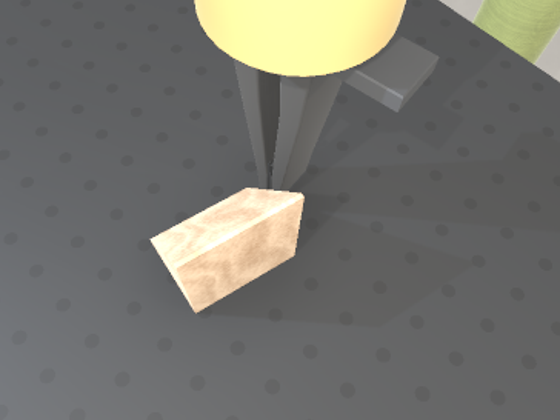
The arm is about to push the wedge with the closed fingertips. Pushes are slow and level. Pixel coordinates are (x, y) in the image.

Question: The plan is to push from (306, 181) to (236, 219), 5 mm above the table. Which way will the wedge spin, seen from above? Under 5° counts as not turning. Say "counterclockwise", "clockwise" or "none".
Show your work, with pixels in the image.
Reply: In the image, it goes mostly left.
The center of mass is at (227, 241). Projected to the push's height, it's at (228, 254).
The push's line passes above the center of mass.
Pushing left, above the center of mass, turns it counterclockwise.
Answer: counterclockwise
